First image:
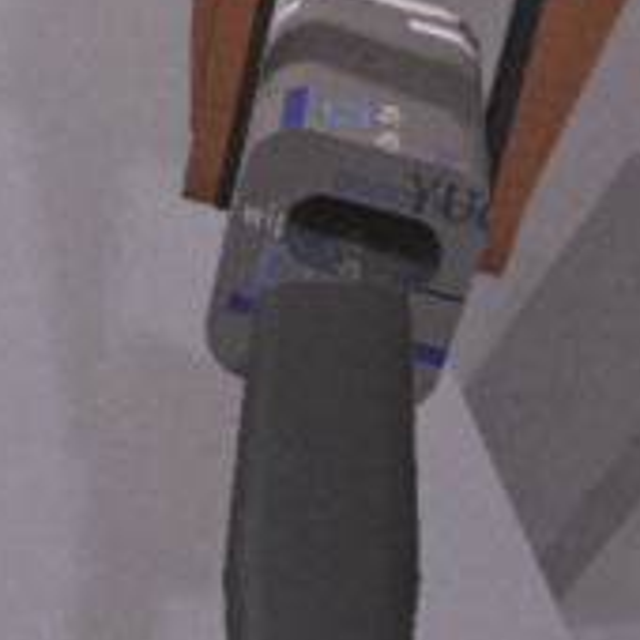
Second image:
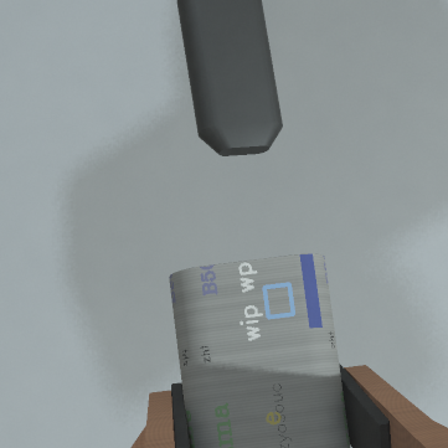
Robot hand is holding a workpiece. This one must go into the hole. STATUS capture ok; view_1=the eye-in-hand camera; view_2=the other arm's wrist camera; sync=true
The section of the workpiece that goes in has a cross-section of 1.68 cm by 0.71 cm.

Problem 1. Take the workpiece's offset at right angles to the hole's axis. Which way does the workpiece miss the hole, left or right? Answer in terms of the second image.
right

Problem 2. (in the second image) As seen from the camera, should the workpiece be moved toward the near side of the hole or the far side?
far

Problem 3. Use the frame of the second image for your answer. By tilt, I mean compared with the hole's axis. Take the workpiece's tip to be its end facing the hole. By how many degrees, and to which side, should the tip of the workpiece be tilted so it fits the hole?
2° to the left

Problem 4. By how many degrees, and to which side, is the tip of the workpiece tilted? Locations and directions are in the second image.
2° to the right
